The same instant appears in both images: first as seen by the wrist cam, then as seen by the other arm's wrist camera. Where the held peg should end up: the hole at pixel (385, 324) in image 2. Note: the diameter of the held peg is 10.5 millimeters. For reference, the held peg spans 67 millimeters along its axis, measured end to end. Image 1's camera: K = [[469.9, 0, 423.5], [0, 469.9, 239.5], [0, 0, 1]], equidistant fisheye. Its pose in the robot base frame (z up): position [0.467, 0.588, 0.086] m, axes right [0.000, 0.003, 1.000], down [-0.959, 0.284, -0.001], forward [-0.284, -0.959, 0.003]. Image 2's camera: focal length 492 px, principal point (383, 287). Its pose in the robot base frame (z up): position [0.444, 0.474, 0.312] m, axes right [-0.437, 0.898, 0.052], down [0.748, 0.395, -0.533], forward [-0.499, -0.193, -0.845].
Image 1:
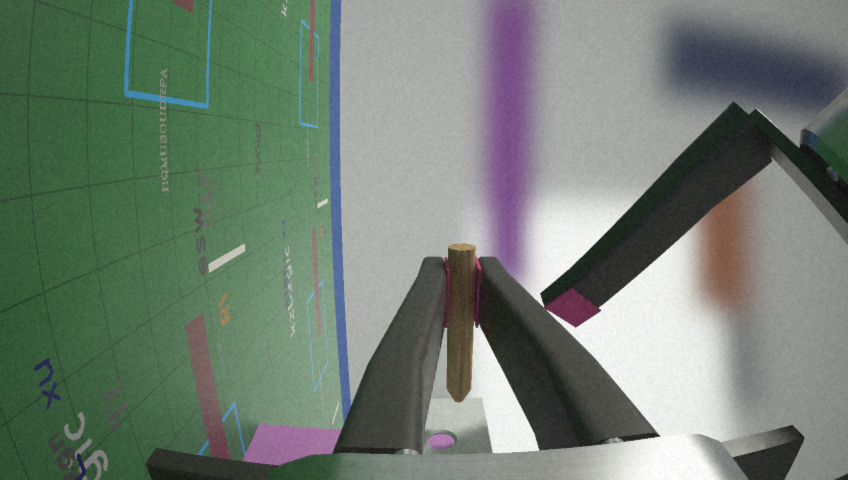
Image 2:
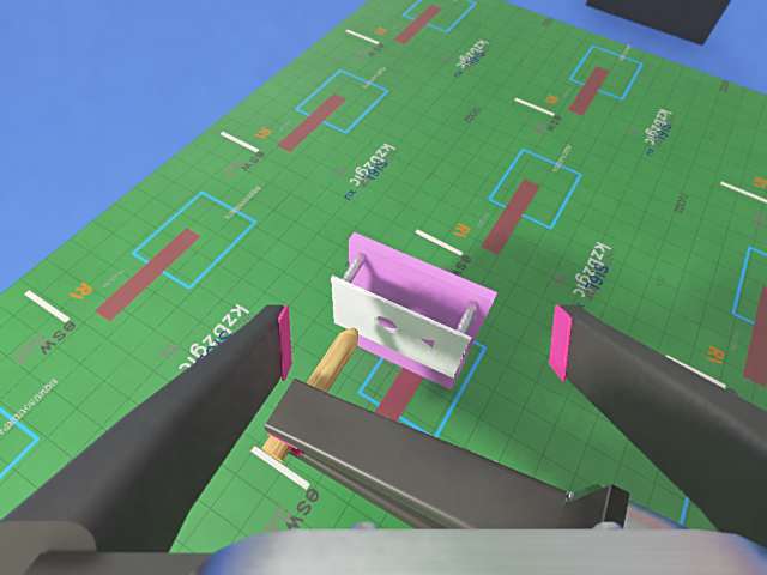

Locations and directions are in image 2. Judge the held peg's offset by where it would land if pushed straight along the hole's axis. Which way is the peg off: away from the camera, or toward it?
toward
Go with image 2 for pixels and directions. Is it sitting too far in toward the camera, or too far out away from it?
Too far in toward the camera
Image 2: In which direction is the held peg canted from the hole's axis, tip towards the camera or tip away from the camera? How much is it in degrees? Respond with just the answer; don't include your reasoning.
1.0 degrees towards
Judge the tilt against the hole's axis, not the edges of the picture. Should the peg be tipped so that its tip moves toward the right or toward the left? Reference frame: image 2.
Its tip should move toward the left.
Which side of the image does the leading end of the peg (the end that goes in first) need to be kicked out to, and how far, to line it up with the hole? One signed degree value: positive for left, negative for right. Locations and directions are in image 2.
2.7°
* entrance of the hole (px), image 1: (441, 439)
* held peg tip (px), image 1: (458, 400)
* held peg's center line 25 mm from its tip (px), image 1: (459, 348)
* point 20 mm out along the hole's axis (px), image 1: (442, 401)
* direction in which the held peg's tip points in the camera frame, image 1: [0.01, 0.97, 0.24]
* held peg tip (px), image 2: (354, 329)
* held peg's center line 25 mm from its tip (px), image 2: (327, 372)
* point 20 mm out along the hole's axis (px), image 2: (367, 357)
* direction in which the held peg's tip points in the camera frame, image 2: [0.48, -0.73, 0.48]
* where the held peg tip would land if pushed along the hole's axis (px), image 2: (367, 308)
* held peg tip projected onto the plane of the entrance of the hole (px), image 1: (457, 423)
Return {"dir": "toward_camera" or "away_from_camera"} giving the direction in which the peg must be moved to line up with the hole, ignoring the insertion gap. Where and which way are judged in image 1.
{"dir": "toward_camera"}
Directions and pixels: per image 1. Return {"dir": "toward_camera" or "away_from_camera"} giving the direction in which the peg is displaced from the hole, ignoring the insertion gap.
{"dir": "away_from_camera"}
